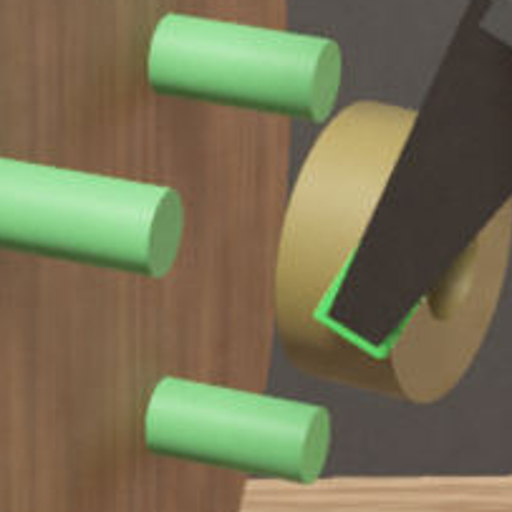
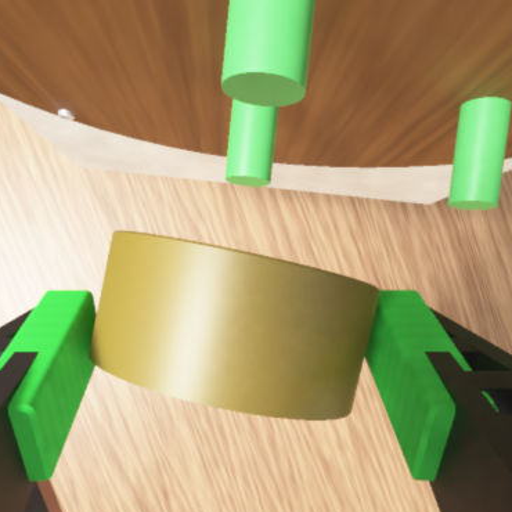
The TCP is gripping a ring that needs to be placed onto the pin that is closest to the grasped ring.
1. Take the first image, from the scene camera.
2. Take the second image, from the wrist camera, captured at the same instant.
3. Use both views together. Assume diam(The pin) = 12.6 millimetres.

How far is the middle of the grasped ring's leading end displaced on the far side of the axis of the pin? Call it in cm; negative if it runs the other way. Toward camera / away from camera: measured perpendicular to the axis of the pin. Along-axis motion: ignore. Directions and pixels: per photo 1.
-0.18
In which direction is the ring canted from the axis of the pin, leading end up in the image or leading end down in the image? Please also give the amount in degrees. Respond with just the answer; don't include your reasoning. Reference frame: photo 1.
Up, 3°
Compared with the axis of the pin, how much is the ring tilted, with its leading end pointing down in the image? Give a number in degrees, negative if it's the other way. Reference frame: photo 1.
-3
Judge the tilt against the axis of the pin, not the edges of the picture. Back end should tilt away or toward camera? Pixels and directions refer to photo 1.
away
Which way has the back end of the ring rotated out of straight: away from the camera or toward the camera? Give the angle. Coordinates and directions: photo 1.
Toward the camera, 6°
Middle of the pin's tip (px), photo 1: (165, 233)
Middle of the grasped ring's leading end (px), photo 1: (339, 237)
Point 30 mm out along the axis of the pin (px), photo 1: (367, 270)
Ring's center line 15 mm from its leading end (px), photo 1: (438, 261)
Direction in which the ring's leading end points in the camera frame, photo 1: [-0.88, -0.22, 0.42]
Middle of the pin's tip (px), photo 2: (263, 90)
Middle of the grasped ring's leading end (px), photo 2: (246, 262)
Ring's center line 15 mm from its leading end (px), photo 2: (224, 362)
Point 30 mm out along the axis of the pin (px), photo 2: (242, 290)
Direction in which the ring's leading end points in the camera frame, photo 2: [0.21, -0.97, -0.07]
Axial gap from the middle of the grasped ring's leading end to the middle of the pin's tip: 2.58 cm
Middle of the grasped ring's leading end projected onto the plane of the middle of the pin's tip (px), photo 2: (265, 79)
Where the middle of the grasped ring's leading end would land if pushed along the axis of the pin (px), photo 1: (165, 206)
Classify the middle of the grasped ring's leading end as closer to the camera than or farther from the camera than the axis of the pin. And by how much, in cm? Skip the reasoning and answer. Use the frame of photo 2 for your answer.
Closer, 0.41 cm
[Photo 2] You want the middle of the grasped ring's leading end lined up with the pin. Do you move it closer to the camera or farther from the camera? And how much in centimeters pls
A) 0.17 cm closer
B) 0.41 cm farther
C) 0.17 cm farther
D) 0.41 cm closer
B
